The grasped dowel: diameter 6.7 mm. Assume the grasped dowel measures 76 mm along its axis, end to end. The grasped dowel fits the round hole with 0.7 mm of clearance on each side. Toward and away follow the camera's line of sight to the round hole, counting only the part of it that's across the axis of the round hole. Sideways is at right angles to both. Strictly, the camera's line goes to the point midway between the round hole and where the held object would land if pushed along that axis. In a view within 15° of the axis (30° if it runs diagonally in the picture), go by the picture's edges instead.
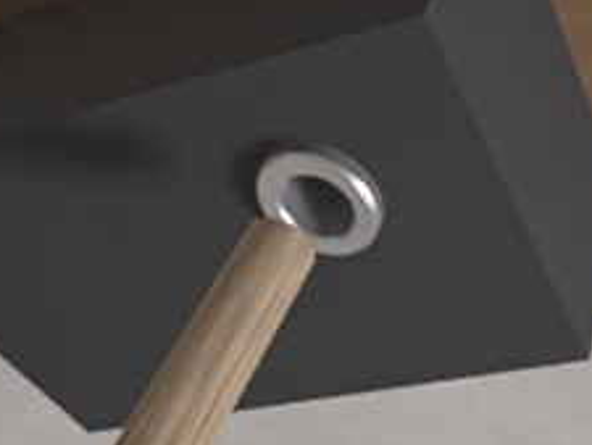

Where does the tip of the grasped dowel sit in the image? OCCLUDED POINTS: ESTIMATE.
(284, 240)
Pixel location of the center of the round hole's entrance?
(316, 208)
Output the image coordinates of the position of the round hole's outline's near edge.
(329, 183)
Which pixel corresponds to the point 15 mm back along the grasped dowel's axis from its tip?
(219, 350)
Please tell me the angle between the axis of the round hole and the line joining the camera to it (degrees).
43.9
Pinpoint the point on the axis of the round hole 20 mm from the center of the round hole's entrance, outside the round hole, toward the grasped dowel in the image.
(253, 340)
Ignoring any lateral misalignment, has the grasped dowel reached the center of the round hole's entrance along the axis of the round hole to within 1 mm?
No
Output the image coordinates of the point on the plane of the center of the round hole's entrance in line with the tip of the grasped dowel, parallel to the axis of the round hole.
(310, 187)
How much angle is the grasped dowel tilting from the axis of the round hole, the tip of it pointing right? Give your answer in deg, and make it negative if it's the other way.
3.0
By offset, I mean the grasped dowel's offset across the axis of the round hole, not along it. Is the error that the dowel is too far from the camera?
No
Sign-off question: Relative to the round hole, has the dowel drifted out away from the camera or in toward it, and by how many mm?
In toward the camera, 2.3 mm
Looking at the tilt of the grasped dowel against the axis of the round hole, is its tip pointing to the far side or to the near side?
Near side
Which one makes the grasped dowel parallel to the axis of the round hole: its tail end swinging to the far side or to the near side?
Near side
